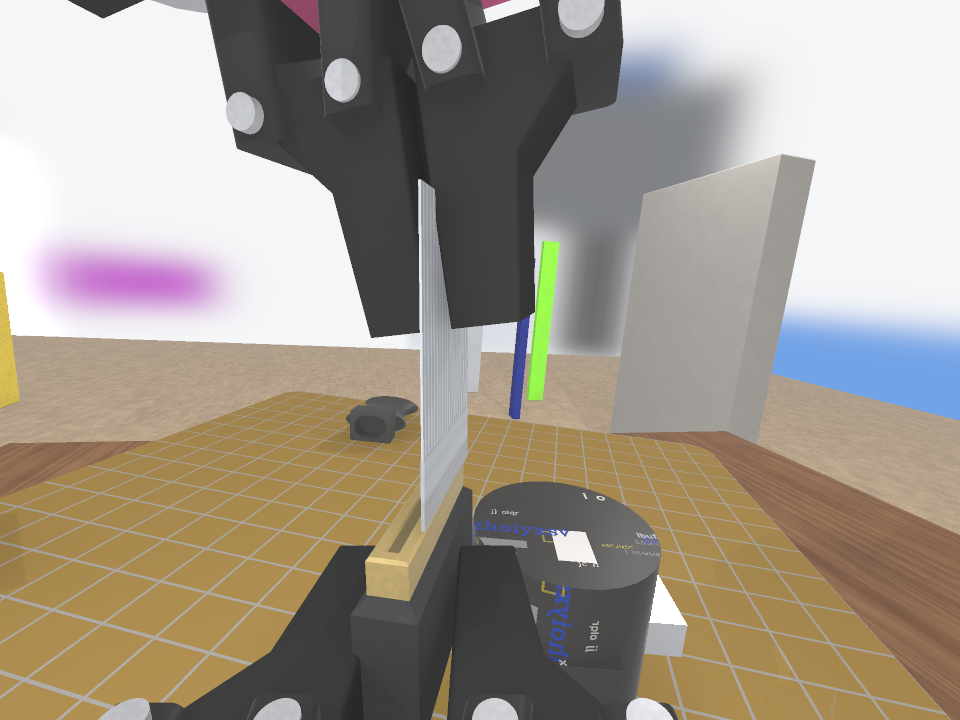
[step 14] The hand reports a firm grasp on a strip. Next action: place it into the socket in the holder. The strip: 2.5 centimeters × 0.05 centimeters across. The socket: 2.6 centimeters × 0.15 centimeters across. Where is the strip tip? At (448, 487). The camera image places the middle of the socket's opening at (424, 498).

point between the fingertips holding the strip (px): (457, 324)
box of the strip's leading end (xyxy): [422, 457, 466, 529]
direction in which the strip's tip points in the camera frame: [-0.02, 0.98, 0.18]
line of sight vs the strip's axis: 62°
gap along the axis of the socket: 0.2 mm
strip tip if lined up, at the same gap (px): (424, 497)
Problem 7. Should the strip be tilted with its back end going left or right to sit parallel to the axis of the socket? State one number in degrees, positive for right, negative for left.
-1
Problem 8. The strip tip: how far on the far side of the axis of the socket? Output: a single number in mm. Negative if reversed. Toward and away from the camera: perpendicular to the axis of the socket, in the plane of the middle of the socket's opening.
2.9
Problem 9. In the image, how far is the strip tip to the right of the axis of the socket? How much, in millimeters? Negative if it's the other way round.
3.7
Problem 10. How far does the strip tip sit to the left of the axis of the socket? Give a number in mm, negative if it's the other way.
-3.7
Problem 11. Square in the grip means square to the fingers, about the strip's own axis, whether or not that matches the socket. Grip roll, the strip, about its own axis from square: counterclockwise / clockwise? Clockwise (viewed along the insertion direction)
counterclockwise
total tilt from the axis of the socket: 1°
